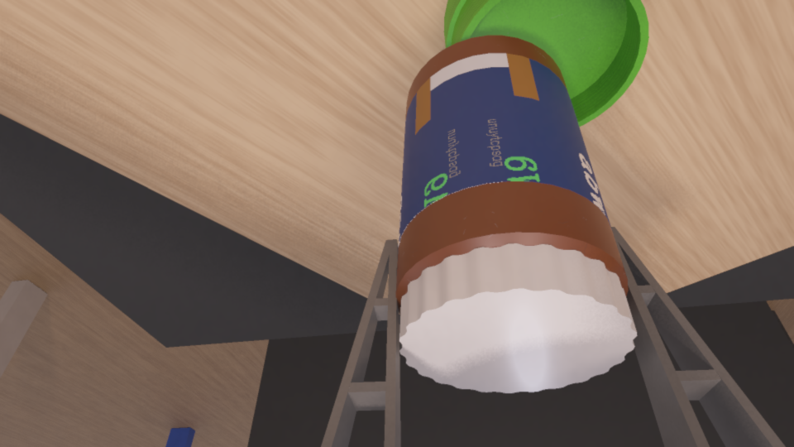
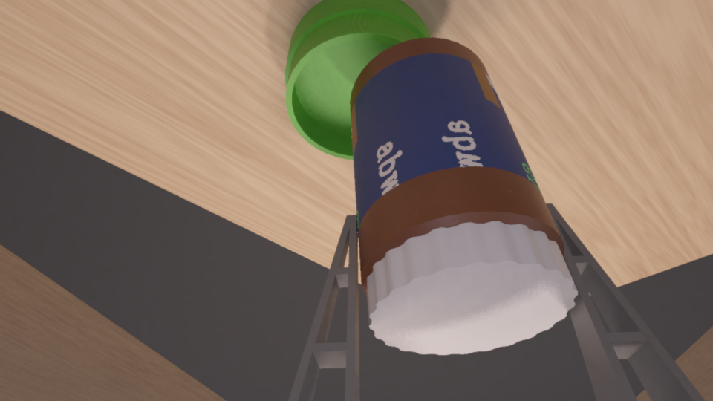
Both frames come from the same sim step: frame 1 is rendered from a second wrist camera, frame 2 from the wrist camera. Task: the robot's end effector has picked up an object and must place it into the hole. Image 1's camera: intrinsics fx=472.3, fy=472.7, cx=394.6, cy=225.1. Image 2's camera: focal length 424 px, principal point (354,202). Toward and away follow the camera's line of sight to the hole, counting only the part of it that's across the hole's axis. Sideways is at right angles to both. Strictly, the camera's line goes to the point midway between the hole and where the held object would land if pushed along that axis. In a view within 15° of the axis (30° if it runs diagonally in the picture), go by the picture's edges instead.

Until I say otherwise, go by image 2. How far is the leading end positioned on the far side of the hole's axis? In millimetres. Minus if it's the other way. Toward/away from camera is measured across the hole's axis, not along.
-7.6
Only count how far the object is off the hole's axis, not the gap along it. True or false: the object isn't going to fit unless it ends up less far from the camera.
False
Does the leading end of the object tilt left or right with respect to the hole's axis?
Left
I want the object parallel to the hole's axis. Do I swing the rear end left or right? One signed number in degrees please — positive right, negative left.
-2
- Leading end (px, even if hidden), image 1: (483,106)
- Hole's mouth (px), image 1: (547,65)
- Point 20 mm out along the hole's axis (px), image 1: (558,94)
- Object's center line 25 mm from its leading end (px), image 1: (488,147)
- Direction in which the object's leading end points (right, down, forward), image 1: [0.05, -0.77, 0.64]
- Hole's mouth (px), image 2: (362,105)
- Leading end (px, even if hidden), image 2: (418,100)
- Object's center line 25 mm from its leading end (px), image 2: (427,136)
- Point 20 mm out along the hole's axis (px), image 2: (363,132)
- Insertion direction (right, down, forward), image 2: [-0.01, -0.76, 0.65]
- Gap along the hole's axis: 11.5 mm
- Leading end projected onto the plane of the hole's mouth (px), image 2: (415,85)
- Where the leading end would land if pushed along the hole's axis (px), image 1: (480,89)
